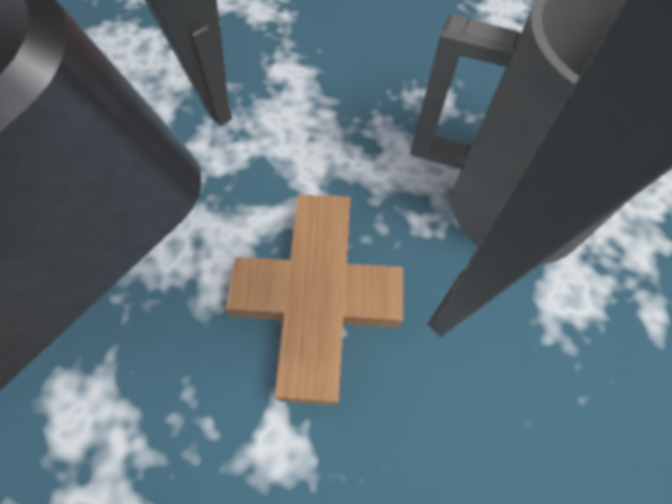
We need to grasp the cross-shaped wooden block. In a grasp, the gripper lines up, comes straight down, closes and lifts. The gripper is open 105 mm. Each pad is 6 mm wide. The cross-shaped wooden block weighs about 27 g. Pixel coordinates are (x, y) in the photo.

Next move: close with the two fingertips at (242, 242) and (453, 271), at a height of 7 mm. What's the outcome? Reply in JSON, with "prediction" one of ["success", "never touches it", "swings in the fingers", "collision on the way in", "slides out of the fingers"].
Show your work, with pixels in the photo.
Way in: clear.
The fingers overlap it by 4 mm from their tips.
Width at the pads: 27 mm
Once gripped, the pads press on it about 5° from head-on.
Weight: about 27 g
Center of mass: (316, 292), 21 mm horizontally from the middle of where it's gripped
The pads can hold that.
Answer: {"prediction": "success"}
